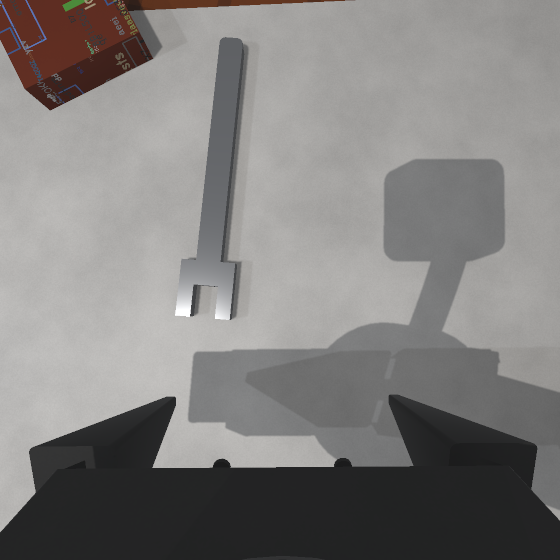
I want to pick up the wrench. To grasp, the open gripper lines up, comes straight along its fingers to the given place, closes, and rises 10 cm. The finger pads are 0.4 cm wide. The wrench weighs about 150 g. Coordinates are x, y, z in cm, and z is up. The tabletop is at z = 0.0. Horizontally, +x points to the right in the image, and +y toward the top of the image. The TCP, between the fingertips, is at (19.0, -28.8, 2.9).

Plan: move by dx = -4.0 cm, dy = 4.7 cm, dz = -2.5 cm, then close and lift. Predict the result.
It's held firmly, and lifts cleanly.

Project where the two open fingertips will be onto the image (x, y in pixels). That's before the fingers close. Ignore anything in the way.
(119, 300) and (298, 298)

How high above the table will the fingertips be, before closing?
0.4 cm

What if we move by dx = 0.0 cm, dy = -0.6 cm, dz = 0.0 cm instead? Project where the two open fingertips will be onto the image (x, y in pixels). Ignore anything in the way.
(175, 414) and (388, 412)

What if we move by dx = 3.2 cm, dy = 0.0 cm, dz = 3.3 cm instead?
(233, 425) and (504, 423)

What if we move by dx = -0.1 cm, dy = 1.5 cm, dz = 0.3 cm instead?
(173, 368) and (388, 366)

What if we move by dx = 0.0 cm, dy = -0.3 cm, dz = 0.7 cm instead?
(170, 412) and (393, 410)

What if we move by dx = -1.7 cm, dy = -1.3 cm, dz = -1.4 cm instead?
(150, 417) and (346, 416)

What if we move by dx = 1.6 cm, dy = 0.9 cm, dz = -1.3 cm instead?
(216, 374) and (412, 372)
